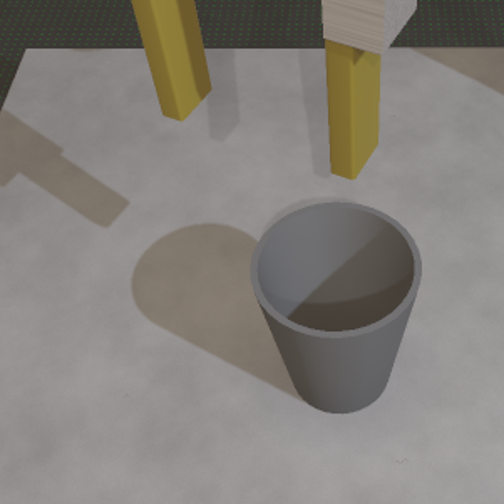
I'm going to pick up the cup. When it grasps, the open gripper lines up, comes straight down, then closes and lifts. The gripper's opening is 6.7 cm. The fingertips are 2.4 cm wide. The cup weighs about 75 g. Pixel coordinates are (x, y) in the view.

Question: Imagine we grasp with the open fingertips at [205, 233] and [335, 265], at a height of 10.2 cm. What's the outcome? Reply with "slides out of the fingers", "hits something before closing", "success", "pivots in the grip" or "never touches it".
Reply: never touches it
